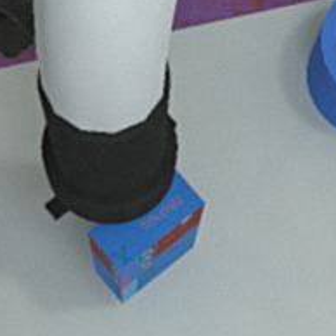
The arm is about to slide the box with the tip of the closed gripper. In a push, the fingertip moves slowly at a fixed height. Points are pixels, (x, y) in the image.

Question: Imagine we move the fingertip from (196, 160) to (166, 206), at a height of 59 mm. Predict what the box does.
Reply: It slides along with almost no turn.
